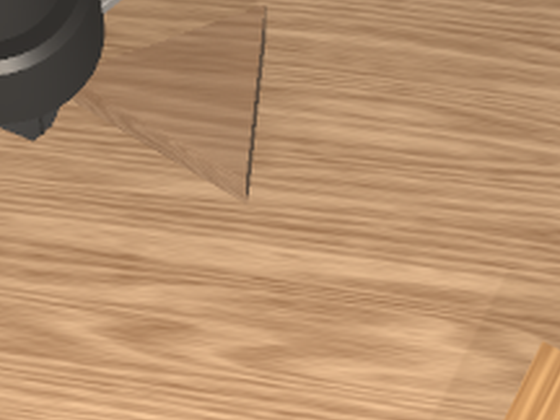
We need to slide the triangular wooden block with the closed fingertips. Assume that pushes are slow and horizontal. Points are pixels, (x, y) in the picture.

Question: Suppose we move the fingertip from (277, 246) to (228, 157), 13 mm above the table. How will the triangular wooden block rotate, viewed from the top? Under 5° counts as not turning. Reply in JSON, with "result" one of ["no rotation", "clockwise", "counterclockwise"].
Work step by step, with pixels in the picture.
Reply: In the picture, it goes mostly up.
The center of mass is at (194, 99).
The push's line passes through the center of mass.
Pushing up, through the center of mass, slides it with almost no turn.
Answer: {"result": "no rotation"}
